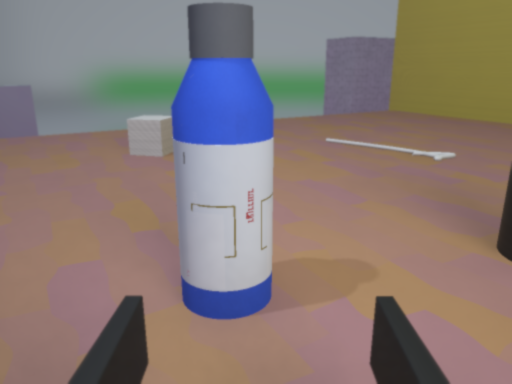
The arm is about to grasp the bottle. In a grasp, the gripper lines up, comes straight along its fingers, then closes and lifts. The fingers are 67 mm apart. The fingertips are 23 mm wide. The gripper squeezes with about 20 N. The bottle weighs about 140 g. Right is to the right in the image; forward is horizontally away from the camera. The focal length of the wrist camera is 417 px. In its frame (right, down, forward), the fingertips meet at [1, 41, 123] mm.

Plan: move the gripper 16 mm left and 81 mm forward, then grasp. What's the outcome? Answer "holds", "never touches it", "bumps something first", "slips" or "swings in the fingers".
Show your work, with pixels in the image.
Open fingertips: [155, 228] and [295, 229]
Their height above the table: 39 mm
Way in: clear.
The fingers overlap it by 17 mm from their tips.
Width at the pads: 43 mm
Once gripped, the pads press on it about 15° from head-on.
Weight: about 140 g
Center of mass: [224, 183]
The pads can hold that.
Answer: holds
